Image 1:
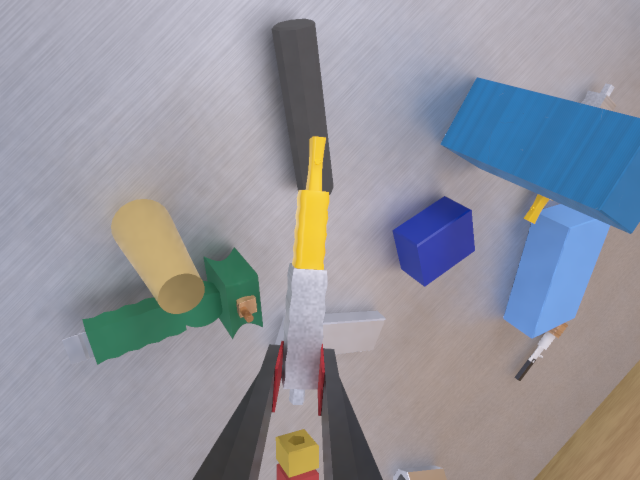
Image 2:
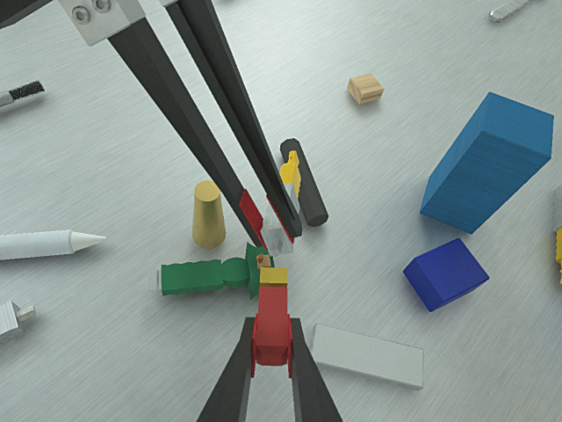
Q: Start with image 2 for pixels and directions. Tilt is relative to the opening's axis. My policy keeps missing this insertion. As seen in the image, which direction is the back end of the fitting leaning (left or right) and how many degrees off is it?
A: Right, 7 degrees
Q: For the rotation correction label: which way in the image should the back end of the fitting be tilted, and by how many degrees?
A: Left, 7°
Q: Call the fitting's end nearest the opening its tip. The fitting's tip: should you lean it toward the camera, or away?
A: away
